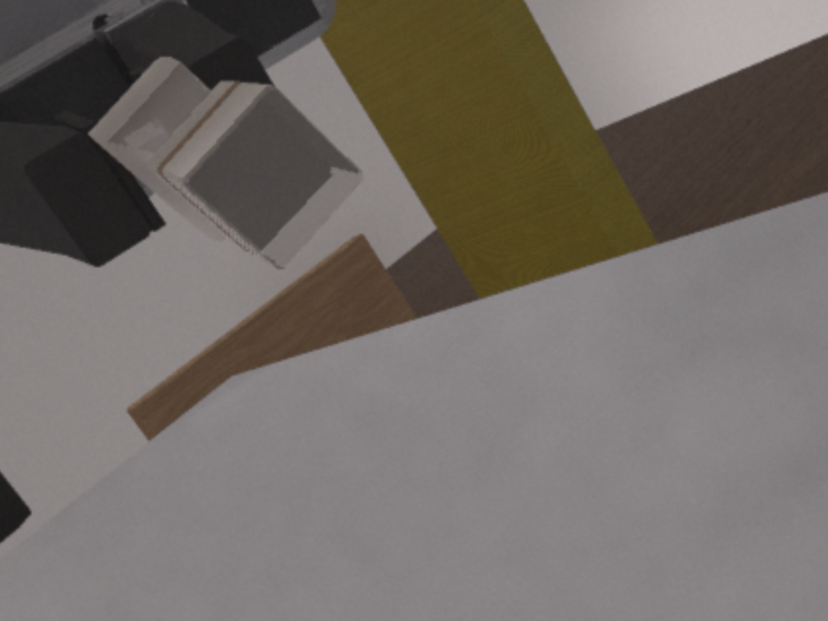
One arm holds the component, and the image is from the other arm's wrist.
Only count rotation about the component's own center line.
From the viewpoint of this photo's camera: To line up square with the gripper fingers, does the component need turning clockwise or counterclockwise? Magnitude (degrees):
Clockwise, 15°

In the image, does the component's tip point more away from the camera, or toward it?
Toward

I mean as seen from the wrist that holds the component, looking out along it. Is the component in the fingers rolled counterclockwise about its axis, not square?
No

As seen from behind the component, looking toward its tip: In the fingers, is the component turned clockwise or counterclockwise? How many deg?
Clockwise, 15°
